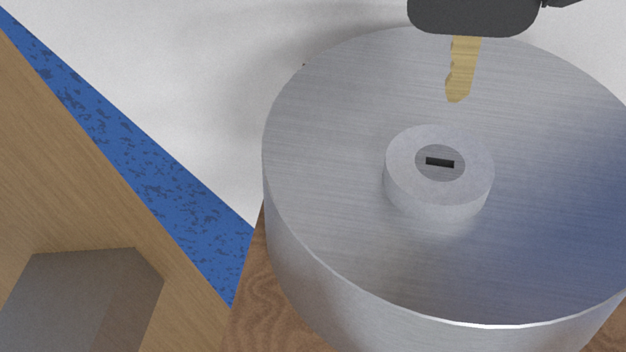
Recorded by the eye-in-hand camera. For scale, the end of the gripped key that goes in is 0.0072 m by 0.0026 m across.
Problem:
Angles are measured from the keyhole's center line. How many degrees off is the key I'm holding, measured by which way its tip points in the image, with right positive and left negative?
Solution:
2°

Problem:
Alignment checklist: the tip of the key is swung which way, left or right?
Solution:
right

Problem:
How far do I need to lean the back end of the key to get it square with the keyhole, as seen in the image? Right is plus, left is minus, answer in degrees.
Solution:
2°

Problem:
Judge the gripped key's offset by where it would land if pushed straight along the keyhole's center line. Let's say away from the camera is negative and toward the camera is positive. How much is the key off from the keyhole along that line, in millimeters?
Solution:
-9 mm

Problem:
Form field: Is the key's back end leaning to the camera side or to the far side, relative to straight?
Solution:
The back end leans 2° to the camera side.

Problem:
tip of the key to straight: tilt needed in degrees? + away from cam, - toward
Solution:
-2°
